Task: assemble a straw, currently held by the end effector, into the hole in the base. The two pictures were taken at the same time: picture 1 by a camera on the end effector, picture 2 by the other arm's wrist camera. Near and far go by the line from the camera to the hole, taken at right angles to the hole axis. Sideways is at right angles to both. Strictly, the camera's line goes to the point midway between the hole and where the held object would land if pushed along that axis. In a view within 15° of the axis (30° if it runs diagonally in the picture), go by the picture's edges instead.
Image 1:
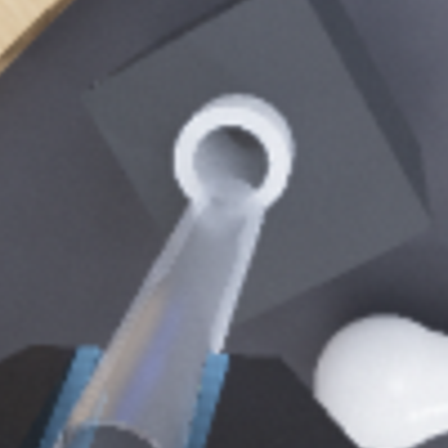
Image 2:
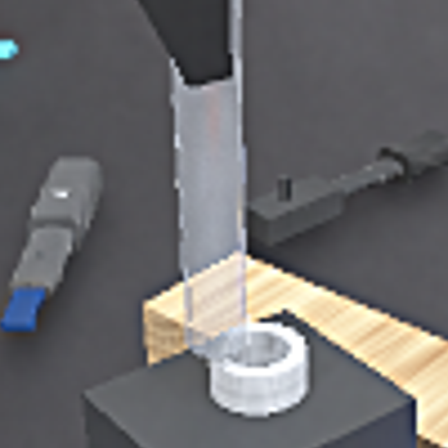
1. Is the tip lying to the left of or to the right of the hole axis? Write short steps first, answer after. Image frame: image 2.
Tip at (217, 341), hole at (257, 349)
Gap along the axis ≈ 2.1 mm
Pushed straight in, it lands at (218, 351)
Its miss has a component of 39.4 px to the left
Scale that way ≈ 5.68 px/mm
Offset = 39.4 / 5.68 = 6.9 mm
Final answer: Left
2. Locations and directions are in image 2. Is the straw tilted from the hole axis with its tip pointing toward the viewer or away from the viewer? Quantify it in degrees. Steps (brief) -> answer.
If it were straight, the straw would be seen about 57° from end-on
It's seen about 57° from end-on
Its rear end leans 57 - 57 = 0°
Final answer: 0°
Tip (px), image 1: (227, 211)
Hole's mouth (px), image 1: (231, 162)
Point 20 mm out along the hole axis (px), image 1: (210, 204)
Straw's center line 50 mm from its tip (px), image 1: (162, 358)
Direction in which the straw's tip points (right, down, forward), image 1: [0.01, -0.23, 0.97]
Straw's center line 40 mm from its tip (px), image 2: (209, 133)
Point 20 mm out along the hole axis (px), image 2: (253, 250)
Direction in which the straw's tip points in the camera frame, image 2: [-0.03, 0.85, 0.52]
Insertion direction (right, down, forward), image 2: [-0.02, 0.85, 0.52]
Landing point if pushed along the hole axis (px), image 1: (229, 207)
